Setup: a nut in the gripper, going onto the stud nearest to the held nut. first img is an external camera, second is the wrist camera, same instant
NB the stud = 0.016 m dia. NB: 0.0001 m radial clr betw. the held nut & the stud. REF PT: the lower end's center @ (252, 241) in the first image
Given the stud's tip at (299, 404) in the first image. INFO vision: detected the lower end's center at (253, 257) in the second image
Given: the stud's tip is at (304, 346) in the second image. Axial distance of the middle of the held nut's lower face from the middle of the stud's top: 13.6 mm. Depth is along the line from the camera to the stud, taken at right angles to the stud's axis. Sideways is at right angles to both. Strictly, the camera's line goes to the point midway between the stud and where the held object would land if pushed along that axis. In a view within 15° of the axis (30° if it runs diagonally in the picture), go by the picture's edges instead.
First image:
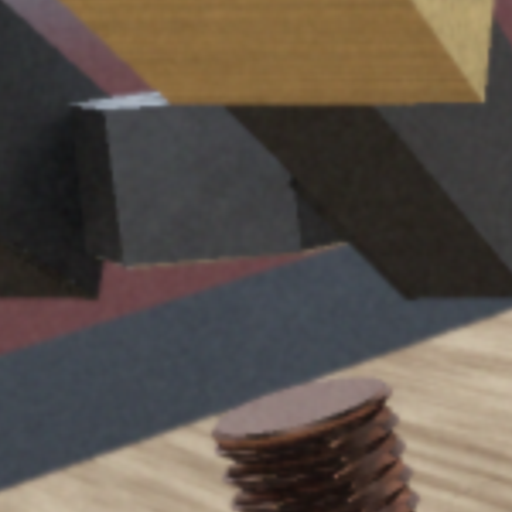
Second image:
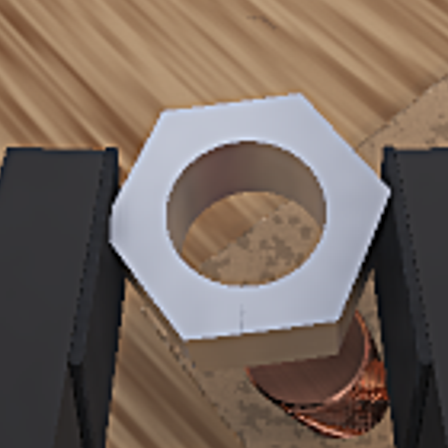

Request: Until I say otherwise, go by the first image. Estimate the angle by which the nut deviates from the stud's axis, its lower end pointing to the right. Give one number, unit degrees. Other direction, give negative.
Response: -8

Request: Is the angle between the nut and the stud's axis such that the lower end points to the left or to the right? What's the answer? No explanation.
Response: Left

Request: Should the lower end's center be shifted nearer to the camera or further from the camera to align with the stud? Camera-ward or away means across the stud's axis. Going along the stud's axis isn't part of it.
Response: Nearer

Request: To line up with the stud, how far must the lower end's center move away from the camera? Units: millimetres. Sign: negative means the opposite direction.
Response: -9

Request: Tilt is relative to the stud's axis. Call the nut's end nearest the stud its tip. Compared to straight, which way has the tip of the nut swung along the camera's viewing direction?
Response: Toward the camera

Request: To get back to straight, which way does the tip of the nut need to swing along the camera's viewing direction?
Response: Away from the camera
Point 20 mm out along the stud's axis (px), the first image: (240, 186)
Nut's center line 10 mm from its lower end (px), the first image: (239, 131)
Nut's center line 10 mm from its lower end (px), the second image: (248, 224)
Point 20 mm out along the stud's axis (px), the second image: (280, 316)
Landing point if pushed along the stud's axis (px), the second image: (272, 282)
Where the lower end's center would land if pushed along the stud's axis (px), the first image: (291, 383)
